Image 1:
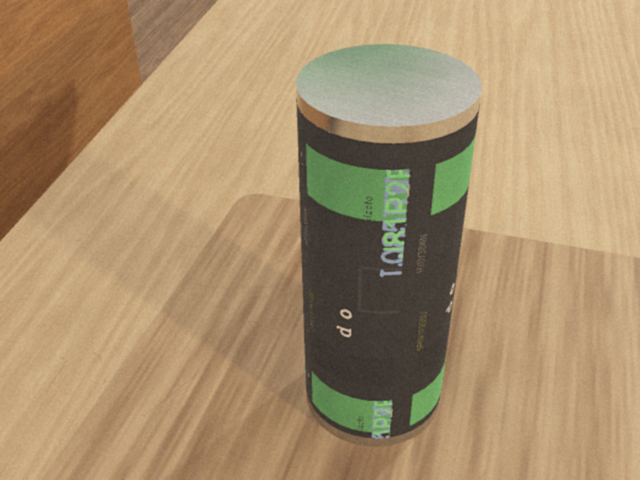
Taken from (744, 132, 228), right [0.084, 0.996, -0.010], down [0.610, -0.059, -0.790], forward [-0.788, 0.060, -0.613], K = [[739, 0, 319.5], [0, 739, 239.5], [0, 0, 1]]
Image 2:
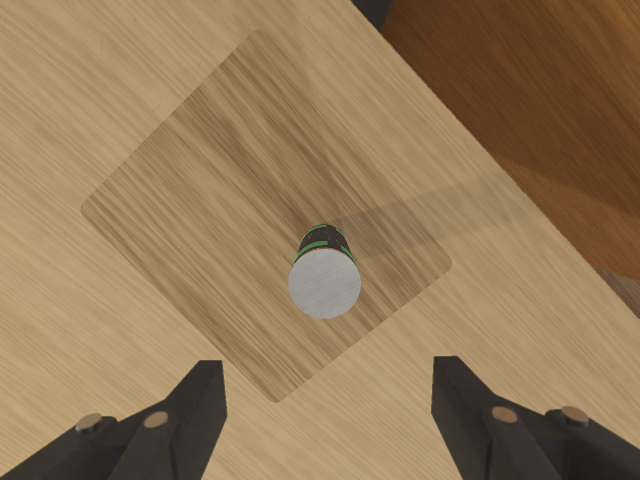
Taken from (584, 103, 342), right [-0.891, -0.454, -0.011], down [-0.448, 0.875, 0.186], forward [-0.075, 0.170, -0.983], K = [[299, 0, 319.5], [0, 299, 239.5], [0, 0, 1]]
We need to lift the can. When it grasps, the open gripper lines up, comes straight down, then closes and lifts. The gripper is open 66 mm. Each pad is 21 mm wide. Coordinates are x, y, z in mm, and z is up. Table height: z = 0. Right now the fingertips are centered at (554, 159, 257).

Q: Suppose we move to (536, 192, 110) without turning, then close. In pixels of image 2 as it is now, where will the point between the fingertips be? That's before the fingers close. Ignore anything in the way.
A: (326, 308)

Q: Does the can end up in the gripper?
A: No
